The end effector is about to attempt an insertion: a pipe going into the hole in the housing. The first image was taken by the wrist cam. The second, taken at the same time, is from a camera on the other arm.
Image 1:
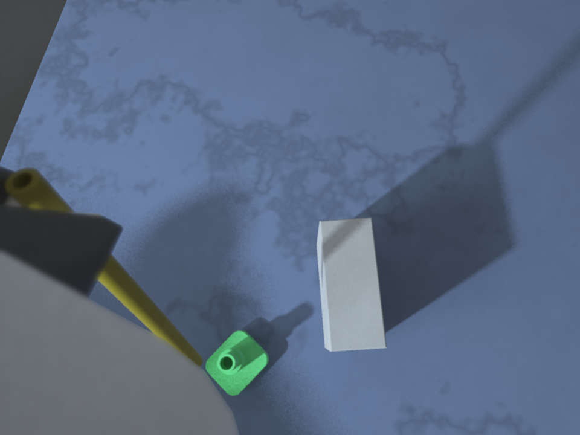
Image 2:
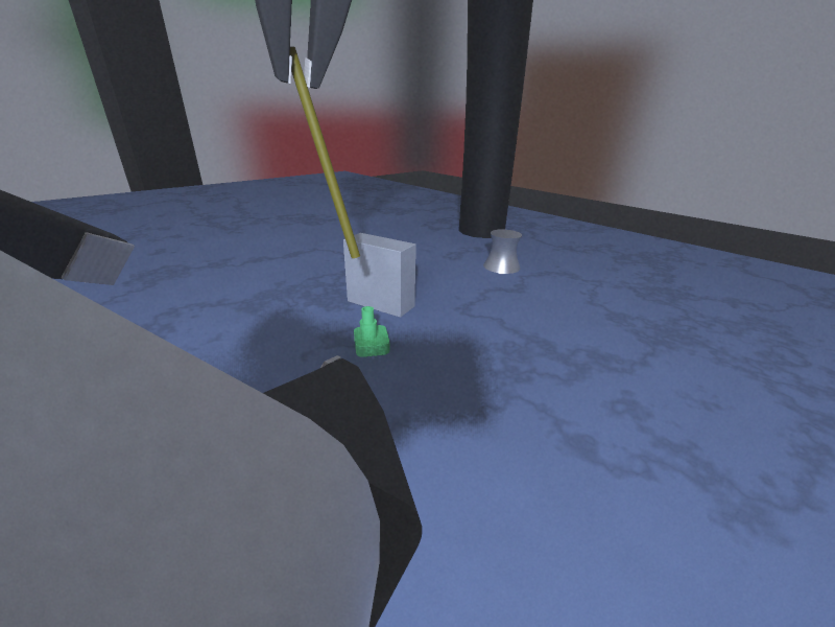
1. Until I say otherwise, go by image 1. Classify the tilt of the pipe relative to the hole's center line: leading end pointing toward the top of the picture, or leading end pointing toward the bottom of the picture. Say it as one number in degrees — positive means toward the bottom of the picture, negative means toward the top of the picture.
18
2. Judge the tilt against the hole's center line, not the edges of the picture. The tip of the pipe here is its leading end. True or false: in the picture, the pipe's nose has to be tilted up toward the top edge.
True
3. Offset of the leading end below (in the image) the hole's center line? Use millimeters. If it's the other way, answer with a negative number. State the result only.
-3
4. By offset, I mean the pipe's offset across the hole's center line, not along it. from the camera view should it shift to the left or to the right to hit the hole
to the right
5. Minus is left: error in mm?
-6 mm
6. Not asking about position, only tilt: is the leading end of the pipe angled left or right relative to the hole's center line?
right
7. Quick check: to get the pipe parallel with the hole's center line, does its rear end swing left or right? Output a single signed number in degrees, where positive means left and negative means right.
-2
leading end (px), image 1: (195, 361)
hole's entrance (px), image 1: (226, 363)
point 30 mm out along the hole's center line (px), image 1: (215, 367)
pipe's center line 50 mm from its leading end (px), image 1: (160, 324)
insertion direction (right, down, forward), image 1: [0.04, 0.25, 0.97]
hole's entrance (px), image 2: (367, 309)
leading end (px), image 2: (355, 257)
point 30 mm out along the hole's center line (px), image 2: (366, 274)
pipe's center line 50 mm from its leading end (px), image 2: (333, 187)
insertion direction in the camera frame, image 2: [-0.02, 0.88, 0.48]
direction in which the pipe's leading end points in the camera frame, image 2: [0.25, 0.91, 0.33]
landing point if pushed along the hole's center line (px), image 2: (359, 310)
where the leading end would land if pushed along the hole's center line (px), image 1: (214, 356)
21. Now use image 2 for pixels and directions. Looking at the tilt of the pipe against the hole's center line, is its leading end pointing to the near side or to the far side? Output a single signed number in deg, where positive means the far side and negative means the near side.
-11
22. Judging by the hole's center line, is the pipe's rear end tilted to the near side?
no
